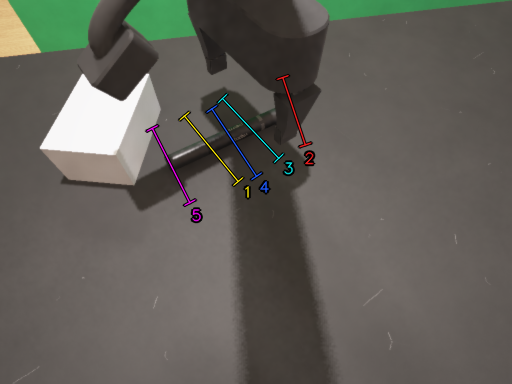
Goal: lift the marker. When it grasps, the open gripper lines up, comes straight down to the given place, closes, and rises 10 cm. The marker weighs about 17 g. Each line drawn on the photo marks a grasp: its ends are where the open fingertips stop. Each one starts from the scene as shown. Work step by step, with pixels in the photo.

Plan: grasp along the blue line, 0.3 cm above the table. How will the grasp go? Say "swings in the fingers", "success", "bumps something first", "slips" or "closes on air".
Open fingertips: (211, 108) and (256, 176)
Way in: clear.
The fingers overlap it by 1.4 cm from their tips.
Width at the pads: 1.6 cm
Once gripped, the pads press on it head-on.
Weight: about 17 g
Center of mass: (231, 135), 0.1 cm horizontally from the middle of where it's gripped
The pads can hold that.
Answer: success

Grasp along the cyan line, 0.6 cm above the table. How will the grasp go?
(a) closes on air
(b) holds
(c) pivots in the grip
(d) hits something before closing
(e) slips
Open fingertips: (222, 98) and (278, 158)
Way in: clear.
The fingers overlap it by 1.0 cm from their tips.
Width at the pads: 1.6 cm
Once gripped, the pads press on it head-on.
Weight: about 17 g
Center of mass: (231, 135), 2.3 cm horizontally from the middle of where it's gripped
The pads can hold that.
Answer: b
